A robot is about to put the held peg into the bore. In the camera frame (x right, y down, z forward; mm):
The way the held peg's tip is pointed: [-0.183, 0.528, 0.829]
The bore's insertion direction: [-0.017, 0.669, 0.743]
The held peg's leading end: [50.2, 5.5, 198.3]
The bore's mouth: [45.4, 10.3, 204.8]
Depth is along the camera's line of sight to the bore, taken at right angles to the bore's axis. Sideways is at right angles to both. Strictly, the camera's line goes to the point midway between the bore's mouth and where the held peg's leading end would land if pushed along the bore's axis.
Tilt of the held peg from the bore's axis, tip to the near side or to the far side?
Far side

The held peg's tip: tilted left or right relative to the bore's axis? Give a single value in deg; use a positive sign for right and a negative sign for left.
-12

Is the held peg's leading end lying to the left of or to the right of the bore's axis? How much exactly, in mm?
Right, 5 mm
